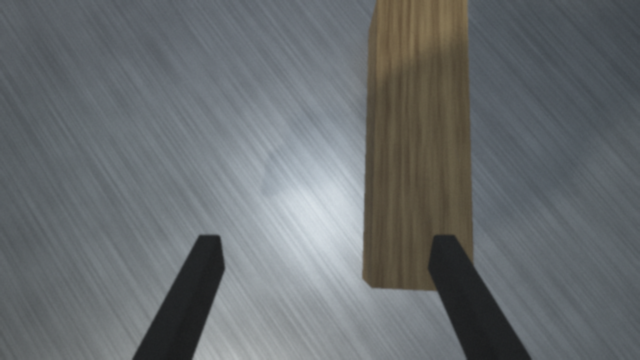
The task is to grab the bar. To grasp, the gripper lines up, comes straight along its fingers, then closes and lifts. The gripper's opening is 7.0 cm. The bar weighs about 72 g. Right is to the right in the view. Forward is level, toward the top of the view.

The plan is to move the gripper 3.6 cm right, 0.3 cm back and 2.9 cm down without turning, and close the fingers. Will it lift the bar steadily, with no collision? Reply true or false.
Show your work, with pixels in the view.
Open fingertips: (328, 257) and (493, 257)
Their height above the table: 1.0 cm
Way in: clear.
The fingers overlap it by 2.0 cm from their tips.
Width at the pads: 3.8 cm
Once gripped, the pads press on it head-on.
Weight: about 72 g
Center of mass: (413, 141)
The pads can hold that.
Answer: true
